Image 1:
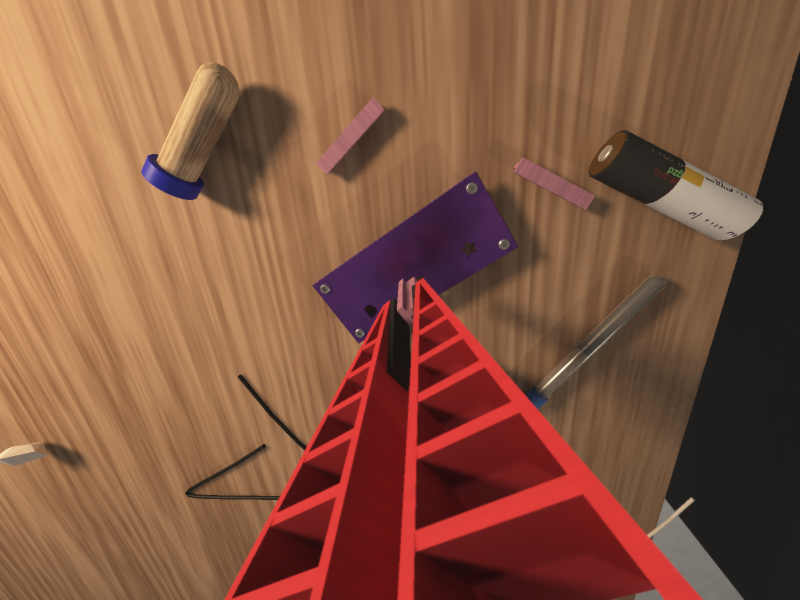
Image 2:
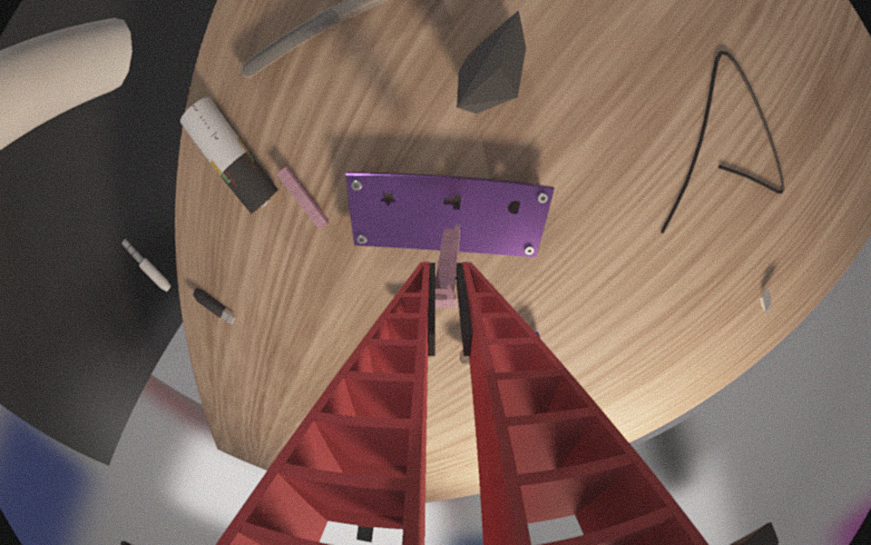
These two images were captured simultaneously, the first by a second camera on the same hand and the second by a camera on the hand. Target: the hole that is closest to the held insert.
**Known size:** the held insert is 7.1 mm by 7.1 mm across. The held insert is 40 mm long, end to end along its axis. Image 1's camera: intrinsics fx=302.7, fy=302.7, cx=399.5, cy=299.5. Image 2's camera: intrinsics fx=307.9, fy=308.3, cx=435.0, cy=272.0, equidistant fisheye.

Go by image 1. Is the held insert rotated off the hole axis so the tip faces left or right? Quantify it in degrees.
Left, 3 degrees
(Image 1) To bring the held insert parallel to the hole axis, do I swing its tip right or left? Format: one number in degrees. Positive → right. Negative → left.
3
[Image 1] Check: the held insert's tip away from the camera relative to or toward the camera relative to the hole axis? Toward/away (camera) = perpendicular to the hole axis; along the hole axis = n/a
Toward
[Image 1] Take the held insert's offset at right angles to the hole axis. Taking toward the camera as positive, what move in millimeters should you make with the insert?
-4.3 mm
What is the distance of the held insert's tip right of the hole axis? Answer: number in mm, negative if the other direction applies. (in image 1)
-4.0
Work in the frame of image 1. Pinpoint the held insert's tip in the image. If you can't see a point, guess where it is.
x=409, y=283
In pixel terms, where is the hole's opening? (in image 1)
x=417, y=281
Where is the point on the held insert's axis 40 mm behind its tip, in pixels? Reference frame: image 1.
x=411, y=312
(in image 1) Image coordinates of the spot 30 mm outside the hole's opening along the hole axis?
x=416, y=301
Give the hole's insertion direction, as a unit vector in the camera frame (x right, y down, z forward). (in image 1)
[0.07, -0.34, 0.94]
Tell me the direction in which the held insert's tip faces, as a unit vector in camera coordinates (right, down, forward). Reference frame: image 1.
[0.01, -0.31, 0.95]
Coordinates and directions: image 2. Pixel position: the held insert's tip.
x=452, y=231
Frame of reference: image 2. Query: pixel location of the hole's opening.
x=452, y=202
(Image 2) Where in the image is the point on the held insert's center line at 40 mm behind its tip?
x=443, y=291
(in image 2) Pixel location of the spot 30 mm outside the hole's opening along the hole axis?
x=451, y=235
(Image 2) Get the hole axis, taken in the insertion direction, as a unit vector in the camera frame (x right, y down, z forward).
[0.05, -0.64, 0.77]
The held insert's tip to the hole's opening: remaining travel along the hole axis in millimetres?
17.6 mm
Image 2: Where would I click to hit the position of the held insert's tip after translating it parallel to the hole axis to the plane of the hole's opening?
x=452, y=212
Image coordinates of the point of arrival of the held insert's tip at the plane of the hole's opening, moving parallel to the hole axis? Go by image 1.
x=410, y=273
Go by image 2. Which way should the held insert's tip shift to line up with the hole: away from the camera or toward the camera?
Toward
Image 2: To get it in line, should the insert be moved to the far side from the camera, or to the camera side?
To the camera side, 5.9 mm.
